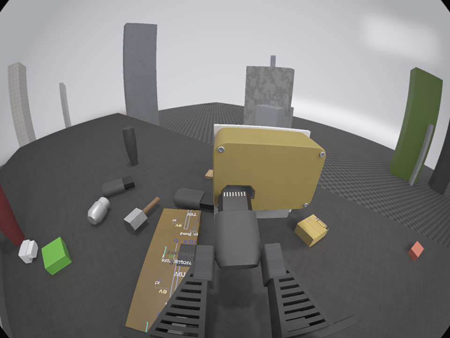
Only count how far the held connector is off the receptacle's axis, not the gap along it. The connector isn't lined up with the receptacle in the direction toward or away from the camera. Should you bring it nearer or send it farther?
Farther
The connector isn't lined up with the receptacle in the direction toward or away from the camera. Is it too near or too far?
Too near
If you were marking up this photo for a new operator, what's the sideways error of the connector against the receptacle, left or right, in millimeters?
Left, 4 mm
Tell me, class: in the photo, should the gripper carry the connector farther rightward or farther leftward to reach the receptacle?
It should carry it farther rightward.
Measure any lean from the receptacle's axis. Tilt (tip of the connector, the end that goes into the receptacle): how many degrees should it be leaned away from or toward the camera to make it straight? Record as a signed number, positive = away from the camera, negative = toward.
14°
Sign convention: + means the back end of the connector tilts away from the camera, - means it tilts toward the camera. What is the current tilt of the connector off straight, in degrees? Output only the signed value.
+14
